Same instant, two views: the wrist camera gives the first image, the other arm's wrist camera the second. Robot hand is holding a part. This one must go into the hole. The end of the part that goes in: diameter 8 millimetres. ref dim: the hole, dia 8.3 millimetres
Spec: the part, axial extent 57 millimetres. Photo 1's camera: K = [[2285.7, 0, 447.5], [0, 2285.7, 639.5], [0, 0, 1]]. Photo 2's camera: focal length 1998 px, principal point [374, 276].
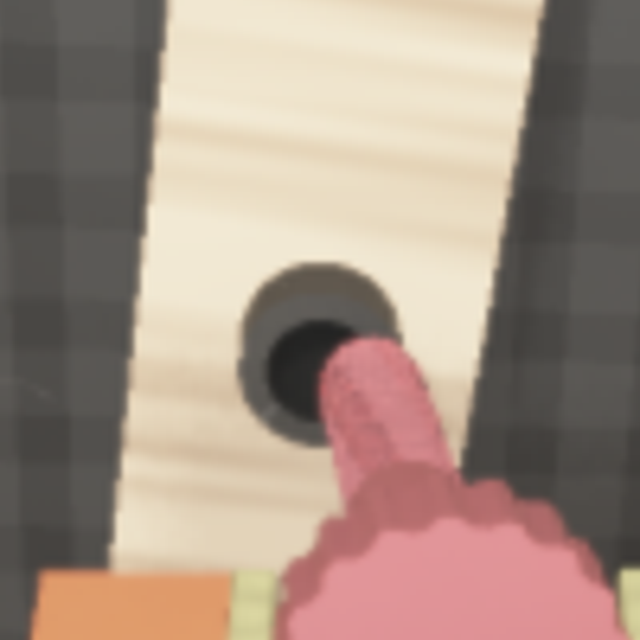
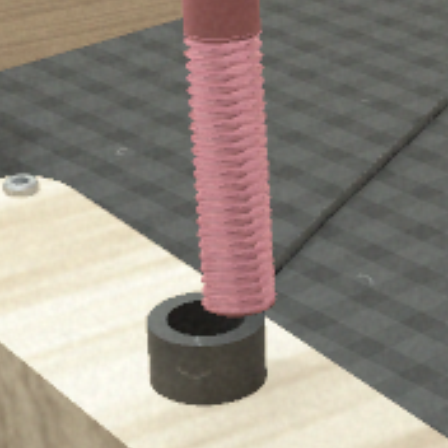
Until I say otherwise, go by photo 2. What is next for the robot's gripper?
Swing the part's tail end 6.5° toward the camera, pivoting on its tip. Shift the part 3.6 mm left and 1.7 mm toward the camera. Then guide it straight in.
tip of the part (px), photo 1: [372, 387]
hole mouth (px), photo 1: [321, 372]
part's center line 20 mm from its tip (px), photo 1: [395, 470]
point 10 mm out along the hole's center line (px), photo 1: [321, 424]
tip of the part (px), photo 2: [239, 304]
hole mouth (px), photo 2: [205, 317]
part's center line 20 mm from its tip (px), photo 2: [228, 122]
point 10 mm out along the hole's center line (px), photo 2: [201, 231]
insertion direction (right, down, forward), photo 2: [0.00, 0.89, 0.45]
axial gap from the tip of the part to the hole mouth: 0.6 mm
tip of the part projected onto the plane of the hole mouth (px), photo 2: [239, 308]
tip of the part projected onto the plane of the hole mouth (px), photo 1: [372, 384]

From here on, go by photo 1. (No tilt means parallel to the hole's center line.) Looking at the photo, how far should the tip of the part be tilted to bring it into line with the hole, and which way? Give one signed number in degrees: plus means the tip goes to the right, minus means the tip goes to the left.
3.3°

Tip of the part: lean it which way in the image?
Right
